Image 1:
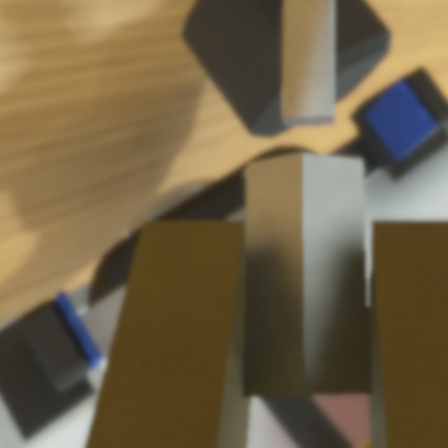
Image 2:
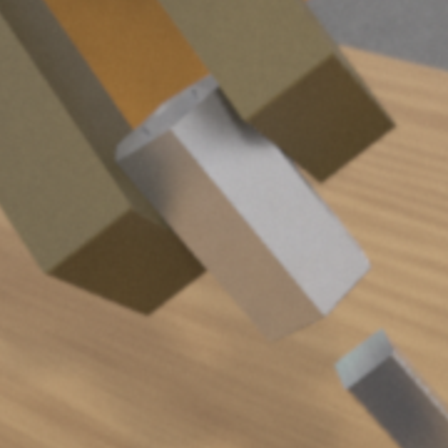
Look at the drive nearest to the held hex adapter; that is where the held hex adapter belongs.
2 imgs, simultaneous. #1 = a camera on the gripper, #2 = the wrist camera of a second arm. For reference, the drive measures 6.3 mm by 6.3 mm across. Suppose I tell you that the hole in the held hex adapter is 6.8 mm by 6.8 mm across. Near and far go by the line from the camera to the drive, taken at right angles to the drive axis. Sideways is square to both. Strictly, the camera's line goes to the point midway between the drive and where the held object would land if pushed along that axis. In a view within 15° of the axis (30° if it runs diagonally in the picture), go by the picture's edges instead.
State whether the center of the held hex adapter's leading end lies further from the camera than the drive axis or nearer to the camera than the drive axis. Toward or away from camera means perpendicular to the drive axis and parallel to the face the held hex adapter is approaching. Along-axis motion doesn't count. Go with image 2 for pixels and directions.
further
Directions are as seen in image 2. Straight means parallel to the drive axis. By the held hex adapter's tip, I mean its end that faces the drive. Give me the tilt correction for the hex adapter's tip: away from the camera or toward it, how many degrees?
Away from the camera, 6°
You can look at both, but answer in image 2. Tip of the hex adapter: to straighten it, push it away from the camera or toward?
Away
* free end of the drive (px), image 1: (308, 121)
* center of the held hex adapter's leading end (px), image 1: (306, 167)
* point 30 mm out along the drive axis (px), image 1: (308, 384)
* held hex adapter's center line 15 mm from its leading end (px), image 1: (308, 304)
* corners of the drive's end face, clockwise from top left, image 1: (281, 116), (334, 116), (334, 125), (285, 126)
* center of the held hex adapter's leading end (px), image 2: (317, 296)
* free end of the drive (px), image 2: (363, 358)
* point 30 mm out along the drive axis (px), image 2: (173, 142)
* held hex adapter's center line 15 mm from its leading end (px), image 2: (227, 185)
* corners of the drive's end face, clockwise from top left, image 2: (334, 364), (381, 327), (394, 352), (345, 390)
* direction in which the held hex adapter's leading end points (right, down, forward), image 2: [0.55, 0.73, 0.41]
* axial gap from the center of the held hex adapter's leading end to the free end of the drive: 6 mm
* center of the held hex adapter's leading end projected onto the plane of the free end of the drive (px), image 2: (354, 337)
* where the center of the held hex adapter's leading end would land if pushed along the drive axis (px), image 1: (307, 112)
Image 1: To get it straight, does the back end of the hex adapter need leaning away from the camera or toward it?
Away from the camera
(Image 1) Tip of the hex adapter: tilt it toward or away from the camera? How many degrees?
Toward, 6°
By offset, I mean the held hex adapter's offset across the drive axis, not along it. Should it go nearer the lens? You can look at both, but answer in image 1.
No
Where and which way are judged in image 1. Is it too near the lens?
Yes
